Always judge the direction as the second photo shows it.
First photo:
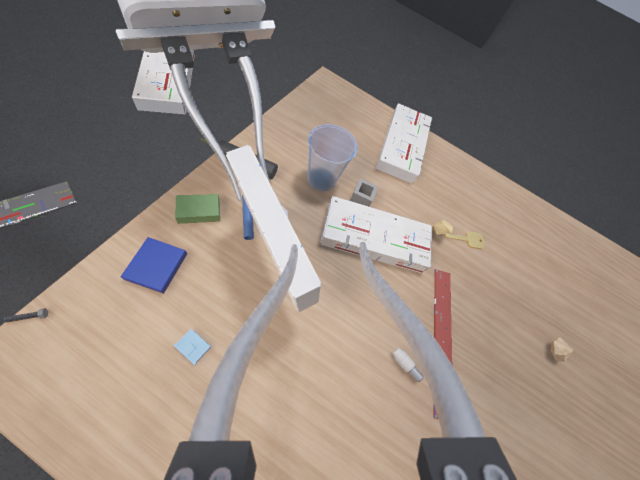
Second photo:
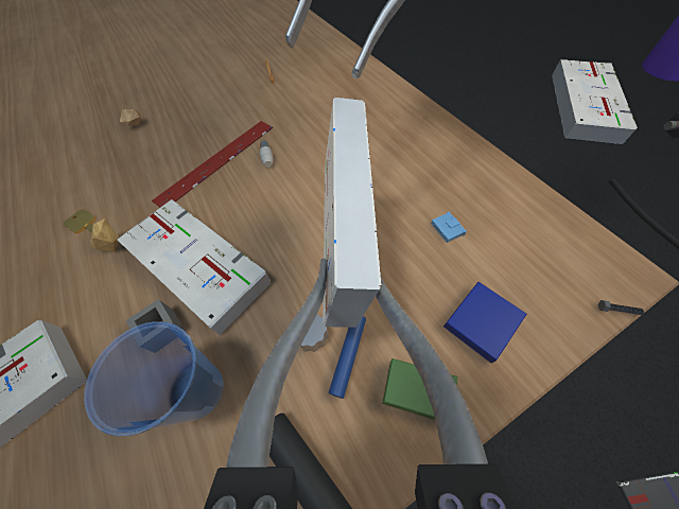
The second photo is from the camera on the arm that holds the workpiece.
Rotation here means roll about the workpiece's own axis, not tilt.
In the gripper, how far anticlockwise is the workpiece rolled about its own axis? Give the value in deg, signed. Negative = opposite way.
-10
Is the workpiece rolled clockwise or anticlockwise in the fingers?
clockwise
